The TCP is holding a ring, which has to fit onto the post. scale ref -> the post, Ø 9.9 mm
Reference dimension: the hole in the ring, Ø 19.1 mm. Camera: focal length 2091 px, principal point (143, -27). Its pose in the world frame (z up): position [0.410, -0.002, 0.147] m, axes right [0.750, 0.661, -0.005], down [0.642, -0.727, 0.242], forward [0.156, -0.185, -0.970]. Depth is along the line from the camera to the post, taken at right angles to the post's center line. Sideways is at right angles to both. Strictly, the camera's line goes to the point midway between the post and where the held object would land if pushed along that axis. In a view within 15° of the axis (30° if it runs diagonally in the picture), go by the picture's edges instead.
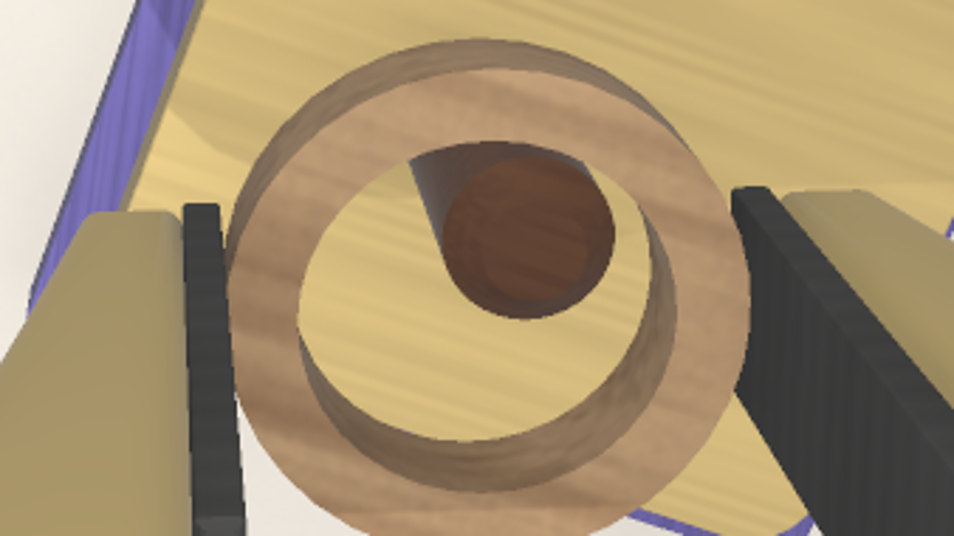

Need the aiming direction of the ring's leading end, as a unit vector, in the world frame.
[0.00, 0.00, -1.00]
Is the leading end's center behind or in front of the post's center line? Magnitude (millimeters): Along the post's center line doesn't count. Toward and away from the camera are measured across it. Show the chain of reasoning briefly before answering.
Leading end at (470, 276), post at (534, 252)
Gap along the axis ≈ 5.8 mm
Pushed straight on, it lands at (455, 236)
Its miss has a component of 44.4 px toward the viewer
Scale that way ≈ 16.73 px/mm
Offset = 44.4 / 16.73 = 2.7 mm
Final answer: in front, 2.7 mm
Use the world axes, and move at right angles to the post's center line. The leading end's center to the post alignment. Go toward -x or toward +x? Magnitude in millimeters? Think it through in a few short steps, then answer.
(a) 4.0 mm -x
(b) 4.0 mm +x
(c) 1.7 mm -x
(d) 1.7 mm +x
Move to the right ≈ 3.7 mm, along [0.42, 0.91, 0.00]
Move away from the viewer ≈ 2.7 mm, along [0.91, -0.42, 0.00]
x: 3.7 × 0.42 + 2.7 × 0.91 = 4.0 mm
Final answer: b
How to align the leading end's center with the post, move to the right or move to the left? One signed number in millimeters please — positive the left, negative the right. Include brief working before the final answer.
Leading end at (470, 276), post at (534, 252)
Gap along the axis ≈ 5.8 mm
Pushed straight on, it lands at (455, 236)
Its miss has a component of 67.0 px to the left
Scale that way ≈ 18.01 px/mm
Offset = 67.0 / 18.01 = 3.7 mm
Final answer: -3.7
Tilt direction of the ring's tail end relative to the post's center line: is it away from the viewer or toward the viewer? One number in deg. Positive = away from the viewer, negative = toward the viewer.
0
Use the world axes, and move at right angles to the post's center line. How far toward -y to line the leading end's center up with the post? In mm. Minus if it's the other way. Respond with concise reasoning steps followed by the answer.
Move to the right ≈ 3.7 mm, along [0.42, 0.91, 0.00]
Move away from the viewer ≈ 2.7 mm, along [0.91, -0.42, 0.00]
y: 3.7 × 0.91 + 2.7 × -0.42 = 2.2 mm
Final answer: -2.2
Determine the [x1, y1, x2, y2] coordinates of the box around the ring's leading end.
[221, 37, 719, 502]
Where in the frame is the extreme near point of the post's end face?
(515, 207)
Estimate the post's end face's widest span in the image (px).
105 px
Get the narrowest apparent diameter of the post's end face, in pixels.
96 px
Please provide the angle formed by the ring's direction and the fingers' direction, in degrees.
0 degrees
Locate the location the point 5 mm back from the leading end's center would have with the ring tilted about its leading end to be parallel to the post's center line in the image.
(484, 314)
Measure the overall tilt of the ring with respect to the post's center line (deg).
0 degrees
